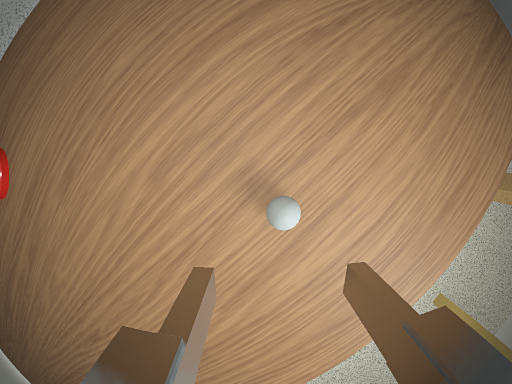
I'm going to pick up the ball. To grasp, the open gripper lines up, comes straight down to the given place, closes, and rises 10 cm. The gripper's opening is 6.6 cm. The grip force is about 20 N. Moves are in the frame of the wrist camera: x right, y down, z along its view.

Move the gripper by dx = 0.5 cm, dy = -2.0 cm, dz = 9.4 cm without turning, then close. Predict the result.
It's held firmly, and lifts cleanly.

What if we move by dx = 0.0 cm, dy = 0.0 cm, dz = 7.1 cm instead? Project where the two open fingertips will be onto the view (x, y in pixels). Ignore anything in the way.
(231, 247) and (312, 246)

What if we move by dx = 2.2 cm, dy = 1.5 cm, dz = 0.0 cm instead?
(259, 308) and (375, 296)

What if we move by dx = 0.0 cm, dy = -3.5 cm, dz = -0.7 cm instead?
(210, 214) and (354, 212)

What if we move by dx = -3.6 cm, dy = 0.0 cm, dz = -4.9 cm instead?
(95, 320) and (290, 343)

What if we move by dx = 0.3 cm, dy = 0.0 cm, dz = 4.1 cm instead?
(231, 258) and (326, 256)

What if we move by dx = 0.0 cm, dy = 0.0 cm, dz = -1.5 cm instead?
(209, 295) and (356, 289)

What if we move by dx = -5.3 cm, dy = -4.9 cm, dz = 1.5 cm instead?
(132, 185) and (242, 184)
